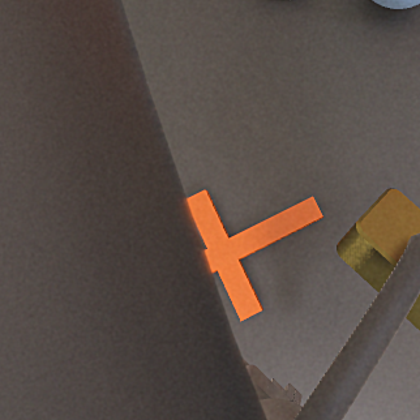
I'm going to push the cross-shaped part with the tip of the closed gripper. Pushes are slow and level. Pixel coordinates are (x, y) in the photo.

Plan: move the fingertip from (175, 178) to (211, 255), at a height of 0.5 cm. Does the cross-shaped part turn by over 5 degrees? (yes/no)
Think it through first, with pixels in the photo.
In the photo, it goes mostly down.
The center of mass is at (223, 254).
The push's line passes left of the center of mass.
Pushing down, left of the center of mass, turns it counterclockwise.
Answer: yes
